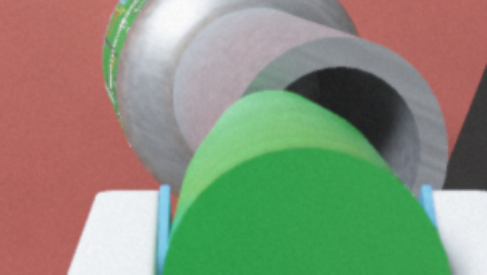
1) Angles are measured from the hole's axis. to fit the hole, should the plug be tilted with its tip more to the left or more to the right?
left
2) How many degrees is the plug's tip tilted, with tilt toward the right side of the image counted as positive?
10°
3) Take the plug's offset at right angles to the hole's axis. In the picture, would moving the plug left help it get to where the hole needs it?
No
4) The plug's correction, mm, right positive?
8.1 mm
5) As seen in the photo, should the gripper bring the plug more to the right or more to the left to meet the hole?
It should bring it more to the right.
